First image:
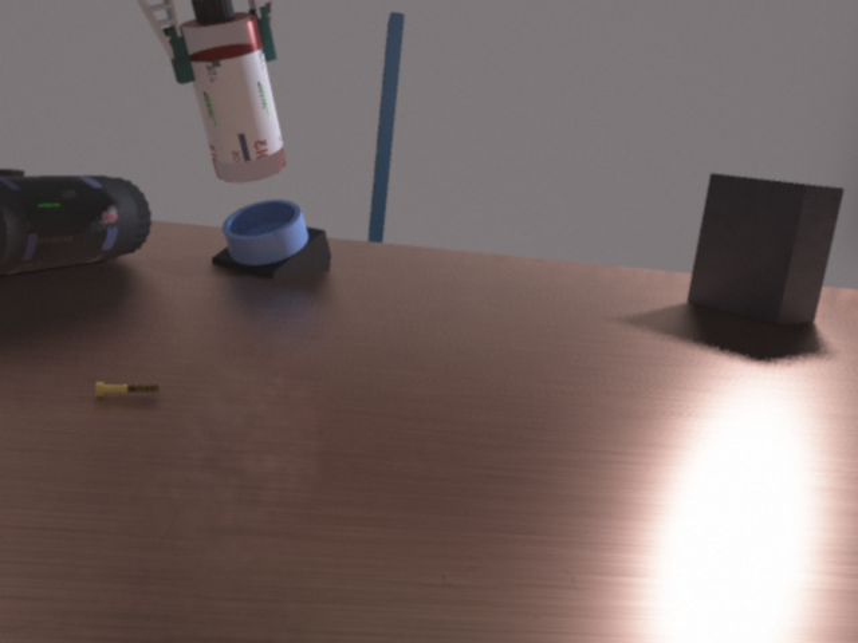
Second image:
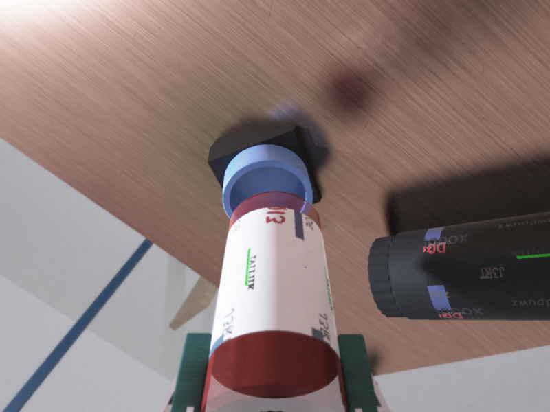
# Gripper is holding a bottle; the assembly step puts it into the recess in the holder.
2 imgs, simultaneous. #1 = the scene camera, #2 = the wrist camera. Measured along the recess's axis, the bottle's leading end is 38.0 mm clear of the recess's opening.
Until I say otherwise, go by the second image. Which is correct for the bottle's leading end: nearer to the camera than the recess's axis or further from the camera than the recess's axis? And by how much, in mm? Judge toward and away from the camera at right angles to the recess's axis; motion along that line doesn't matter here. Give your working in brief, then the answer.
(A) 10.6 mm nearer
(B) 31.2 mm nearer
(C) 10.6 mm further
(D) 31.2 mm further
The second image: leading end at [275, 225], recess at [268, 200]
The first image: leading end at [252, 170], recess at [261, 218]
Let g be the gap along the axis, d the offset away from the second image's camera, and s the offset to the right in the second image
s ≈ 2.4 mm
In the second image it looks 12.3 mm out along the axis: 0.56 g + 0.83 d - 0.01 s = 12.3
In the first image it looks 29.4 mm out along the axis: 0.9 g + 0.39 d - 0.19 s = 29.4
Solving: g = 37.8 mm, d = -10.6 mm
So: A
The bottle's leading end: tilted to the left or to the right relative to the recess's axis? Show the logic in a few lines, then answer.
Leading end at [275, 225]
50 mm back along its center line: [274, 313]
If it were straight, that would be at [284, 309]
The difference has a component of 10.4 px to the left
At about 2.71 px/mm, that's 10.4 / 2.71 = 3.8 mm
Its rear end leans asin(3.8 / 50) = 4° that way, so its leading end points to the right
So: Right
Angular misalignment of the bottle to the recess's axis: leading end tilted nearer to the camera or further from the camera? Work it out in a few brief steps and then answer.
Leading end at [275, 225]
50 mm back along its center line: [274, 313]
If it were straight, that would be at [284, 309]
The difference has a component of 4.2 px further from the camera
At about 1.76 px/mm, that's 4.2 / 1.76 = 2.4 mm
Its rear end leans asin(2.4 / 50) = 3° that way, so its leading end points nearer to the camera
So: Nearer
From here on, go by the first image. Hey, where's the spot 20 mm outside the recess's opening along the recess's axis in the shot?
[253, 191]
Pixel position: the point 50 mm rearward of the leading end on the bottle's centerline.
[232, 89]
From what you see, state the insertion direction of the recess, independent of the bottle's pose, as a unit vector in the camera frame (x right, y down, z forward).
[0.13, 0.80, 0.58]
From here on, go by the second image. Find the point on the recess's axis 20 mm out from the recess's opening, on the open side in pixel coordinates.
[270, 221]
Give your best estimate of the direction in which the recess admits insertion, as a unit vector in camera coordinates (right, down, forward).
[-0.07, -0.57, 0.82]
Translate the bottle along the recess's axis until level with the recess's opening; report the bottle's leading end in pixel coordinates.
[270, 183]
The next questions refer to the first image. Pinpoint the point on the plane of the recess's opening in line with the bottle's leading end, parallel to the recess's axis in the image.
[267, 224]
